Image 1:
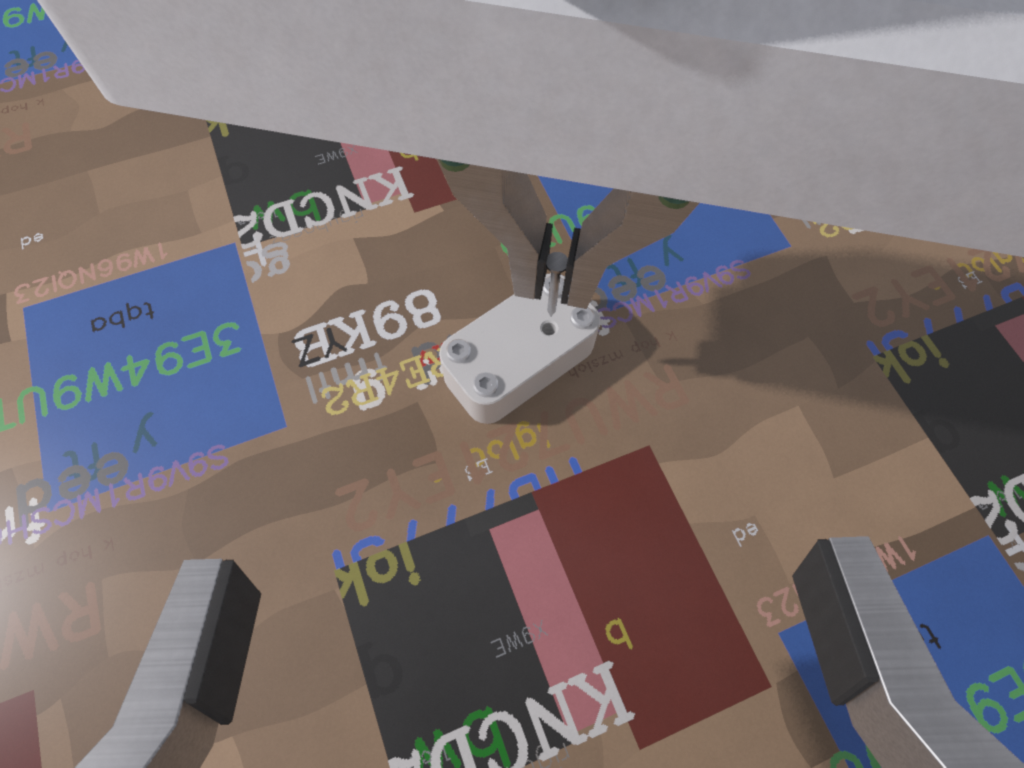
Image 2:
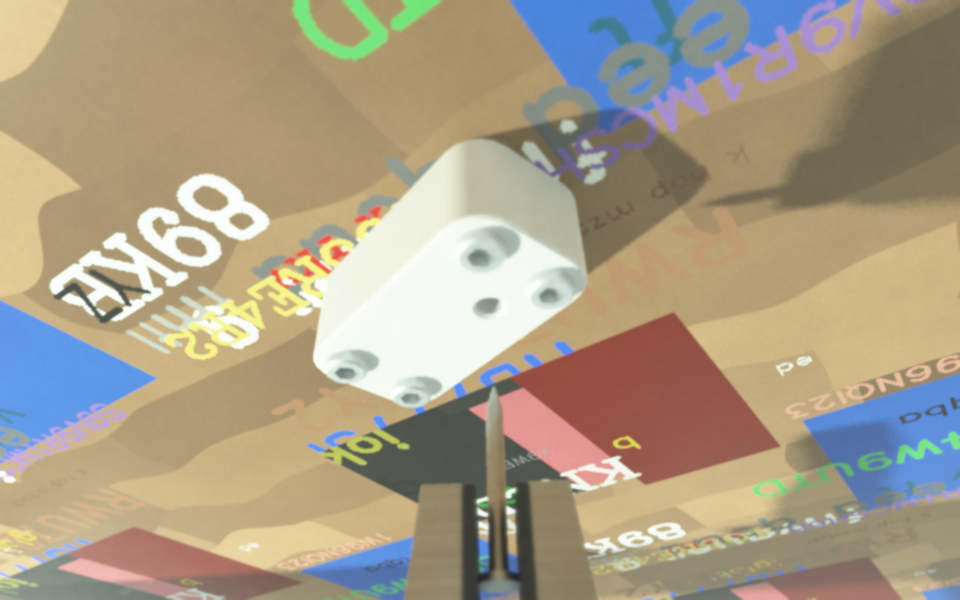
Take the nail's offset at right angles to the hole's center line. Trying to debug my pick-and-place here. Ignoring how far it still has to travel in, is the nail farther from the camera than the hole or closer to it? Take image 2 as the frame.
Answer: Farther

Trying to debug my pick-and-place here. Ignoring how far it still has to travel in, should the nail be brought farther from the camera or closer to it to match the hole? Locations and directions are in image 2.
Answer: Closer
